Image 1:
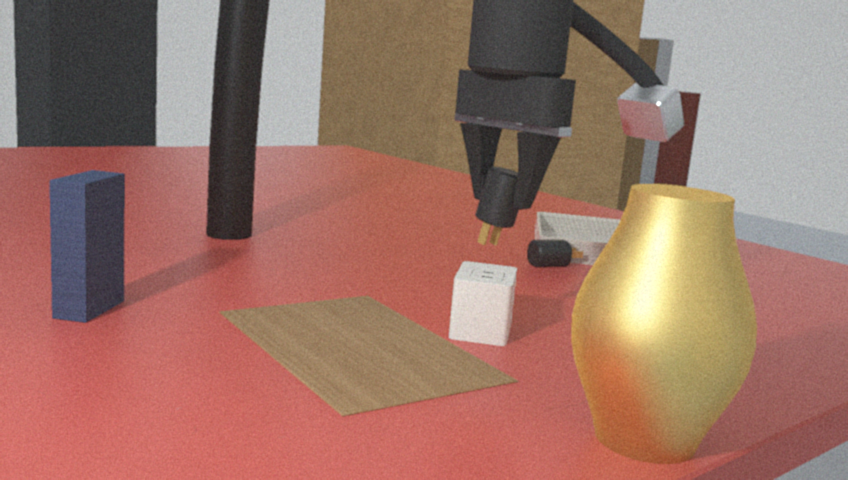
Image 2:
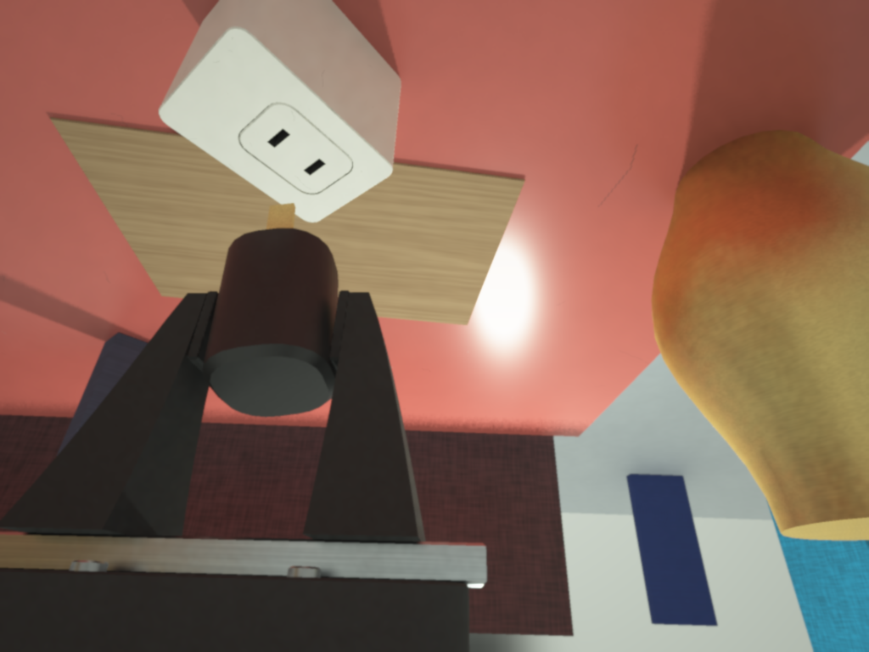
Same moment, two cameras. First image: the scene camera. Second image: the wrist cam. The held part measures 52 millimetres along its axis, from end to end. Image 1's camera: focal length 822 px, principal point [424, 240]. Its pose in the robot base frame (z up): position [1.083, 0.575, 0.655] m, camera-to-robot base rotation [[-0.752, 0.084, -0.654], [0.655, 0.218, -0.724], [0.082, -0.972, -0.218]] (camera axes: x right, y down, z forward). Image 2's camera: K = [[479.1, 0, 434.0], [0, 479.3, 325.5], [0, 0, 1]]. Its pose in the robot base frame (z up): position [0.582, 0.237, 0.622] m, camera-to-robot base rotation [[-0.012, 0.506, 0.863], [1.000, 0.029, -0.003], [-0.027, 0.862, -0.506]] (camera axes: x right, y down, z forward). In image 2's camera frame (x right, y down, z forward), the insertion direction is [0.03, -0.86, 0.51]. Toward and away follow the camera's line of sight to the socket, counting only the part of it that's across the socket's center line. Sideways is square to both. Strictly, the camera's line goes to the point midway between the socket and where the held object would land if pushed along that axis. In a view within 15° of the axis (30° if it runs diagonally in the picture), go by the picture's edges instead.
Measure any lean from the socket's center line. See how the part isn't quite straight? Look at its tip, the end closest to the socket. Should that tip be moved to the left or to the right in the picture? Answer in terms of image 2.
Right
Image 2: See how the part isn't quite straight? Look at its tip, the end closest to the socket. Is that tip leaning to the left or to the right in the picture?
Left
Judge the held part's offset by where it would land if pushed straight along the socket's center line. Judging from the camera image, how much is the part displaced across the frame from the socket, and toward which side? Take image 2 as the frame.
2.6 mm toward the right
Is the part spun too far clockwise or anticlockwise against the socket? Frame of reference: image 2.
clockwise
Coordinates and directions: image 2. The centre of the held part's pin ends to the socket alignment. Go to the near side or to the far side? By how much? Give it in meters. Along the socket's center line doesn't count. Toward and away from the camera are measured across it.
0.0041 m to the near side
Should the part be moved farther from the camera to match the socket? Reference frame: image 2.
No
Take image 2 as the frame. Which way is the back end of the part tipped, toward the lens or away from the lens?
Toward the lens
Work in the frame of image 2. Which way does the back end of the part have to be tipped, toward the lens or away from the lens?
Away from the lens
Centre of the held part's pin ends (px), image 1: [487, 243]
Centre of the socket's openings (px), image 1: [487, 274]
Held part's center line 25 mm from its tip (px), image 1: [497, 209]
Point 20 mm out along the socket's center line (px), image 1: [490, 246]
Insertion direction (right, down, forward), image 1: [-0.08, 0.97, 0.22]
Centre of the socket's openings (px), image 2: [297, 153]
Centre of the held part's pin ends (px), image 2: [289, 224]
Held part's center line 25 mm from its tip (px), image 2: [282, 292]
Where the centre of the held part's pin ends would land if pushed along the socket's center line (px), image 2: [303, 166]
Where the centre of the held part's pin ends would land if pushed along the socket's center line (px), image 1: [483, 275]
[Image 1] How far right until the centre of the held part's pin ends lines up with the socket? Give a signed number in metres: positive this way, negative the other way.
0.0027
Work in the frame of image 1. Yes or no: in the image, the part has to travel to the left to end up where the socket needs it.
No
